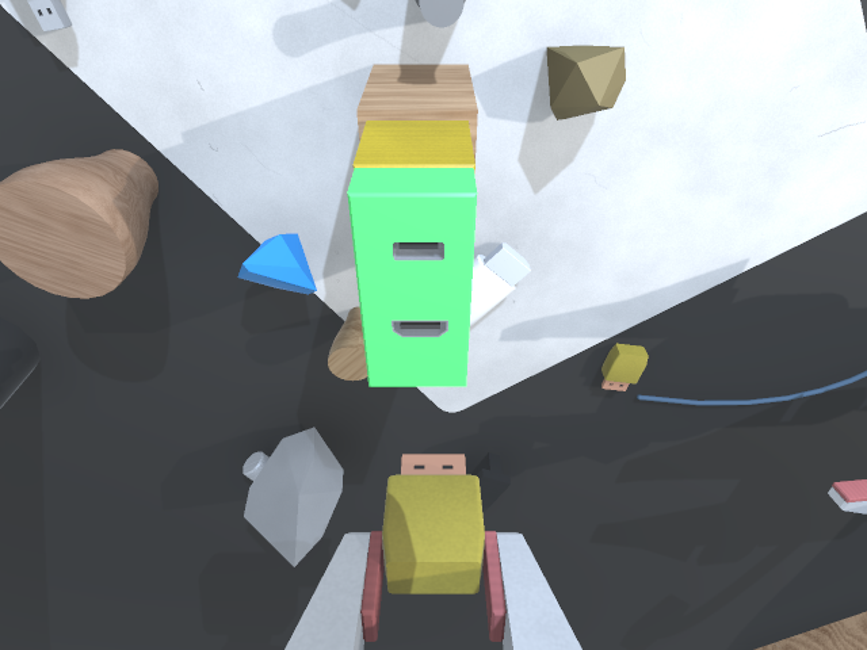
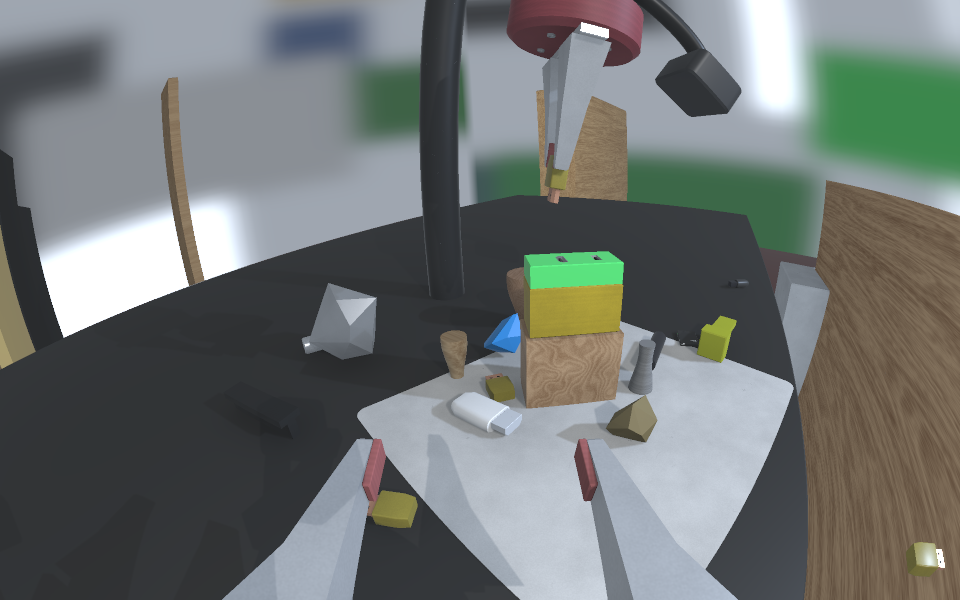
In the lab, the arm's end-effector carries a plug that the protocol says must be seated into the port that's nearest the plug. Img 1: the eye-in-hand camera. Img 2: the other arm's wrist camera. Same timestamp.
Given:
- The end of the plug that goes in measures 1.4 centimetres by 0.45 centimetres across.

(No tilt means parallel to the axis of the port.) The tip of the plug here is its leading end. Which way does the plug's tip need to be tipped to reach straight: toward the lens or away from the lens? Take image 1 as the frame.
Toward the lens, by 10.7°.
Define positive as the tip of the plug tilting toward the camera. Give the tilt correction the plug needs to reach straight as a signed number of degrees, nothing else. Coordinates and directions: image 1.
10.7
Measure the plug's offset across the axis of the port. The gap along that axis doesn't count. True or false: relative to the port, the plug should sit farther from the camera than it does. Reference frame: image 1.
False
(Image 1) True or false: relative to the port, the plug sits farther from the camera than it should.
True
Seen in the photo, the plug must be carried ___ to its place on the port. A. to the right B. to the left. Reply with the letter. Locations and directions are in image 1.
B
